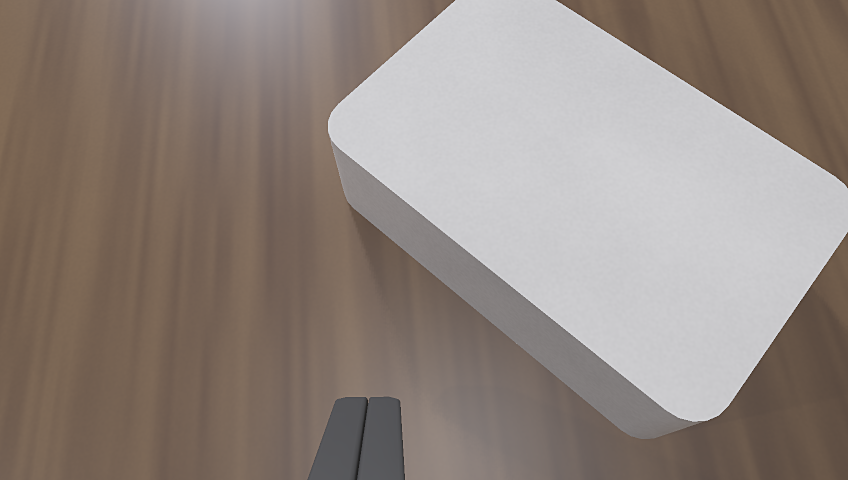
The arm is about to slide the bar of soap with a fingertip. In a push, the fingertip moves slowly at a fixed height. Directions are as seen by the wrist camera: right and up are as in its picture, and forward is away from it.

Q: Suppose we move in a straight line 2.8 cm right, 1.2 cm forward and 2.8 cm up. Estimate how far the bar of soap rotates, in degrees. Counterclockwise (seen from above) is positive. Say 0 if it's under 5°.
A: 0
